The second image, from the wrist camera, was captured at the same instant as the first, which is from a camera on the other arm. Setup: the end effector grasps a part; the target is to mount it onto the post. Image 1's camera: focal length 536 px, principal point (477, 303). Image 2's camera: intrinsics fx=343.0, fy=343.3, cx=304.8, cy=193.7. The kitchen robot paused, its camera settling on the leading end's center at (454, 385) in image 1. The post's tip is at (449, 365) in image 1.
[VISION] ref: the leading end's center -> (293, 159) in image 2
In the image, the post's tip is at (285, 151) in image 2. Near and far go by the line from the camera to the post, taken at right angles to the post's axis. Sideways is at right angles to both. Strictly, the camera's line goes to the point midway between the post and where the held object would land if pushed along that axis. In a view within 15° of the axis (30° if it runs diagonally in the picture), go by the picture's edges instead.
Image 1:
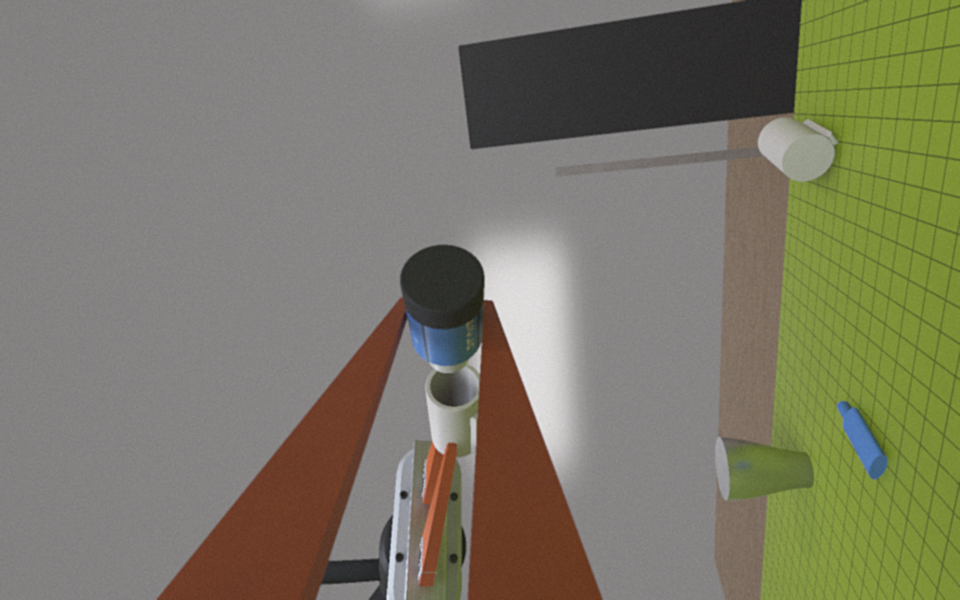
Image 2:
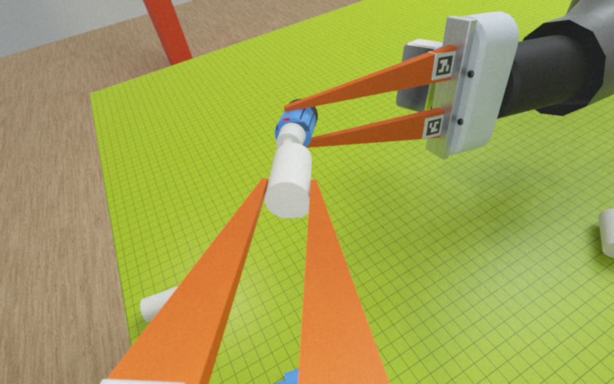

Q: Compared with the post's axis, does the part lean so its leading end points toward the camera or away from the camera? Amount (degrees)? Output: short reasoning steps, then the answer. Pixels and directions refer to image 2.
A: If it were straight, the part would be seen about 32° from end-on
It's seen about 30° from end-on
Its back end leans 32 - 30 = 2° toward the camera, so its leading end points away from the camera
So: 2° away

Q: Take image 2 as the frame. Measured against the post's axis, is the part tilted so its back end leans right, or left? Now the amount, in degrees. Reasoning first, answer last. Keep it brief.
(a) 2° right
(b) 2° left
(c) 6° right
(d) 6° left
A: Leading end at (293, 159)
30 mm back along its center line: (288, 191)
If it were straight, that would be at (281, 190)
The difference has a component of 7.0 px right
At about 2.14 px/mm, that's 7.0 / 2.14 = 3.3 mm
Its back end leans asin(3.3 / 30) = 6° that way, so its leading end points left
So: c

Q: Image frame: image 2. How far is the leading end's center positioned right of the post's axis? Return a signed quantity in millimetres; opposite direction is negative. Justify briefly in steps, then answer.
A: Leading end at (293, 159), post at (285, 151)
Gap along the axis ≈ 5.2 mm
Pushed straight on, it lands at (294, 154)
Its miss has a component of 9.7 px right
Scale that way ≈ 1.82 px/mm
Offset = 9.7 / 1.82 = 5.3 mm
So: 5.3

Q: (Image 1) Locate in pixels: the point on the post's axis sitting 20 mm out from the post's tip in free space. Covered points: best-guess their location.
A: (451, 389)

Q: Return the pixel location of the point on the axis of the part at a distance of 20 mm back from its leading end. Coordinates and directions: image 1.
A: (455, 412)

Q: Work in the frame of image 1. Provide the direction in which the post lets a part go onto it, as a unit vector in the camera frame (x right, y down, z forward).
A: [0.00, -0.55, -0.83]

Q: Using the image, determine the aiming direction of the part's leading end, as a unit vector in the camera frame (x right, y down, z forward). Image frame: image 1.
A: [0.00, -0.64, -0.76]

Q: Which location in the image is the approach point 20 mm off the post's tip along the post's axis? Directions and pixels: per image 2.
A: (277, 170)

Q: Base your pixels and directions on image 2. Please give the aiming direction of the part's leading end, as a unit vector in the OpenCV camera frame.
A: [0.04, -0.58, 0.81]

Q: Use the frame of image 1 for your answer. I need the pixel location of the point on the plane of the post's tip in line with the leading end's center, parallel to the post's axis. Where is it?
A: (453, 378)
